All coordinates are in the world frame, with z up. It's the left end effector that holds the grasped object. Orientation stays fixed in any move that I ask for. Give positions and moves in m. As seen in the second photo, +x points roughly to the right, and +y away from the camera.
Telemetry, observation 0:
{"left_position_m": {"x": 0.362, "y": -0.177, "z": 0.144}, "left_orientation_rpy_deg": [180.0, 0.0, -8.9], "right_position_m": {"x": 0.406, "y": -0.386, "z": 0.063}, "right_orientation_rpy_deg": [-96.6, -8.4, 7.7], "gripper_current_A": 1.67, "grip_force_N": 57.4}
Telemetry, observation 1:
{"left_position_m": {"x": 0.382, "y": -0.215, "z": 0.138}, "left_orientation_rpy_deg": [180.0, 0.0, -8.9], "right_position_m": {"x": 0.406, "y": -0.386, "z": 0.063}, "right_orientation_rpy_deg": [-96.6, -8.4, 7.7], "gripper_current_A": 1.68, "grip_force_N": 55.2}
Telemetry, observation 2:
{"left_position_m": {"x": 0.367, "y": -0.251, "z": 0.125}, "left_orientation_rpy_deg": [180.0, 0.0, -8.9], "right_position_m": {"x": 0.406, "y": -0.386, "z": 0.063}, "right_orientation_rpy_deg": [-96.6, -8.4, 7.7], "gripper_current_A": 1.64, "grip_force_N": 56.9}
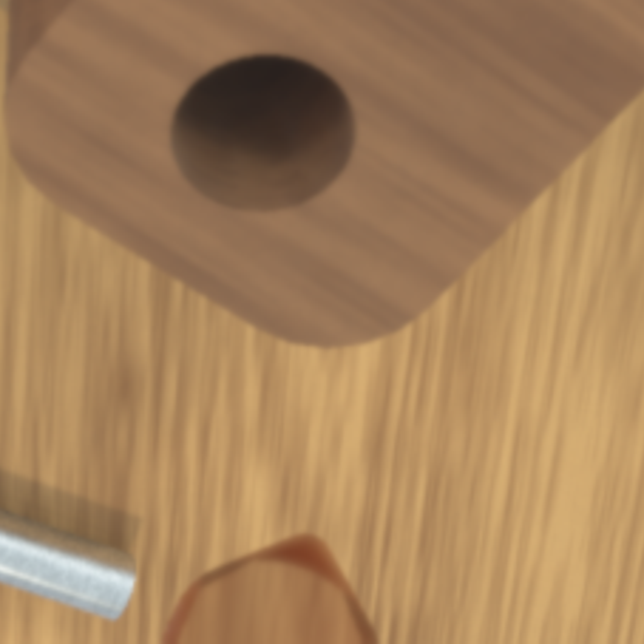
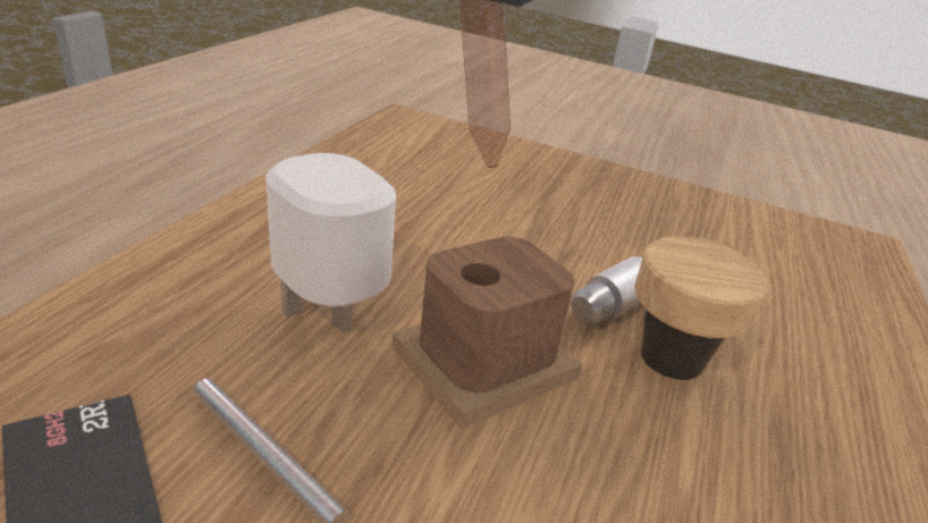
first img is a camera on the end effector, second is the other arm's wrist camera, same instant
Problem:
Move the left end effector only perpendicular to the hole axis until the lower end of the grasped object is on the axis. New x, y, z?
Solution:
{"x": 0.368, "y": -0.247, "z": 0.125}
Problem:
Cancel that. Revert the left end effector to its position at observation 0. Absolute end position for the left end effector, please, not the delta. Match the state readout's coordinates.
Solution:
{"x": 0.362, "y": -0.177, "z": 0.144}
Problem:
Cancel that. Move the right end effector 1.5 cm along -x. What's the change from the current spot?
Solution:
{"x": -0.015, "y": 0.000, "z": 0.000}
